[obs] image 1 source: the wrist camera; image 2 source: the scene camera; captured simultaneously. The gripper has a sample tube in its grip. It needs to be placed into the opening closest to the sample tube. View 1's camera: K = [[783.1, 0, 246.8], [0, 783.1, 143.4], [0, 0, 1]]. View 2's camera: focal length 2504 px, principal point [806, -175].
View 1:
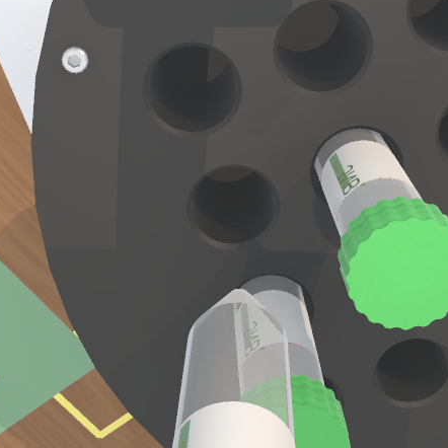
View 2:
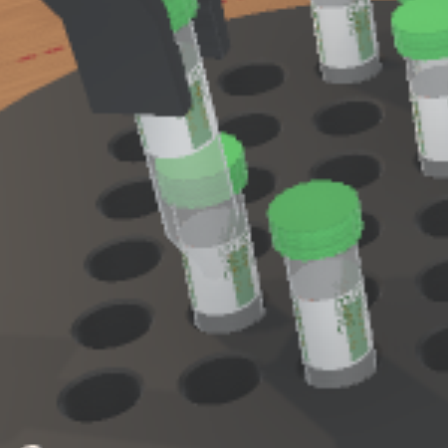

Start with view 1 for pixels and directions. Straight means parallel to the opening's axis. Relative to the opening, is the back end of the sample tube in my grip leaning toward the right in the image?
No
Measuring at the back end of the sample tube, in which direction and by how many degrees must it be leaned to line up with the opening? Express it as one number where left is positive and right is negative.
-4°
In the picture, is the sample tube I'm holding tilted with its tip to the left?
No
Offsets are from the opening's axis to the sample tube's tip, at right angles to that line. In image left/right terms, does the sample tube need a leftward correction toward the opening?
No
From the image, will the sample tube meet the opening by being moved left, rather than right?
No
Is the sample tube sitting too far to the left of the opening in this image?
Yes
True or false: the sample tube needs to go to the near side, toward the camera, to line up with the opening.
True
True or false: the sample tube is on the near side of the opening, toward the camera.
False
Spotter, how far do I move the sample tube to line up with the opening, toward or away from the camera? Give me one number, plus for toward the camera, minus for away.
+4.0 mm
